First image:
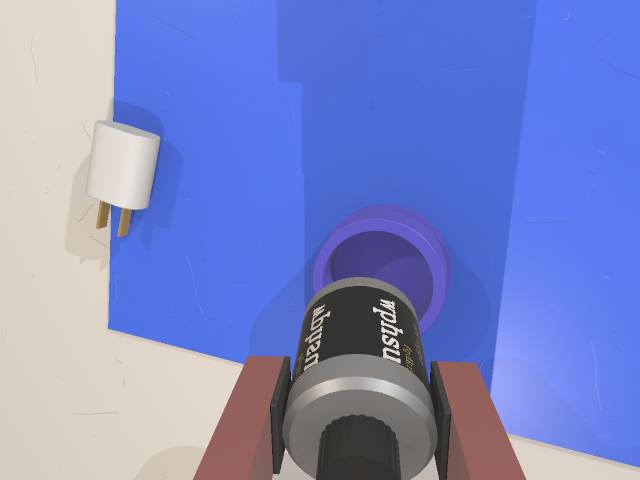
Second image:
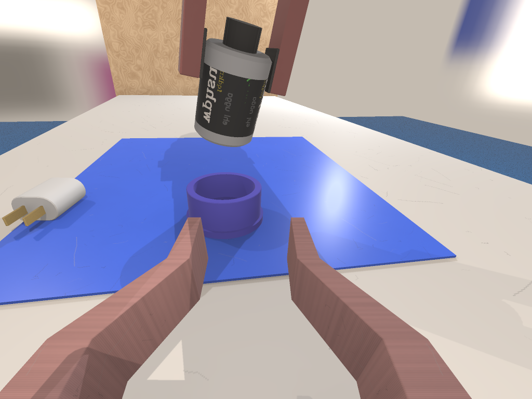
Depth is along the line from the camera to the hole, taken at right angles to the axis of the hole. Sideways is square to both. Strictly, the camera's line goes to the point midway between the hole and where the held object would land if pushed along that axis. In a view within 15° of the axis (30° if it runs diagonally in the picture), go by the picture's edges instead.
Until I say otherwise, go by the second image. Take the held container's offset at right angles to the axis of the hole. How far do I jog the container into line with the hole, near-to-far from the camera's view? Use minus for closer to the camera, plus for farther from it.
+1.8 mm
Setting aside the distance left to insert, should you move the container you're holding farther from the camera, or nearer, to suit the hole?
Farther
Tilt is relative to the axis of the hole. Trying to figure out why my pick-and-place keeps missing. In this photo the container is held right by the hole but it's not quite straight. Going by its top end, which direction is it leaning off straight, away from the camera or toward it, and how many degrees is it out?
Toward the camera, 11°
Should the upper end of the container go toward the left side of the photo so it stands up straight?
Yes
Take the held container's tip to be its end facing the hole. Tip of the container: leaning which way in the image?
Left
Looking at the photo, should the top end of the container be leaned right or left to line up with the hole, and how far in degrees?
Left, 12°
